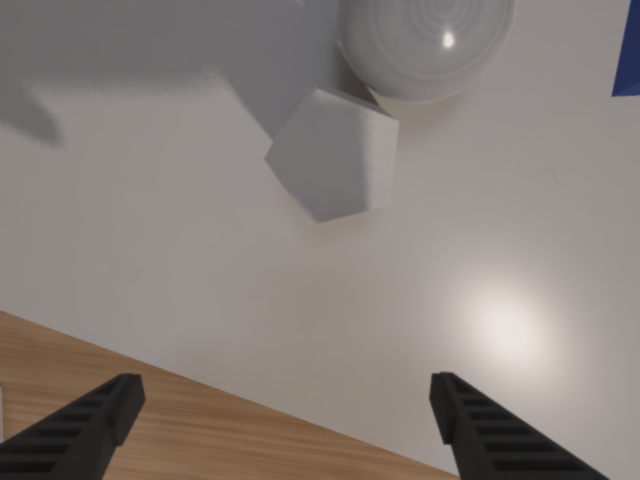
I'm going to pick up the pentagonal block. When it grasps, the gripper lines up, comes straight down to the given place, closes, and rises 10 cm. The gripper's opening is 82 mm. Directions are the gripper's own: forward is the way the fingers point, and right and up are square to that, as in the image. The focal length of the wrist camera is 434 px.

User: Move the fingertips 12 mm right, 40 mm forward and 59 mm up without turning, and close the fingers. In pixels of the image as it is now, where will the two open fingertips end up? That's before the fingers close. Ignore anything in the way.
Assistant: (197, 153) and (453, 152)

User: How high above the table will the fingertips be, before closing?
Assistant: 39 mm

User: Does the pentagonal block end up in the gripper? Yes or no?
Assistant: Yes
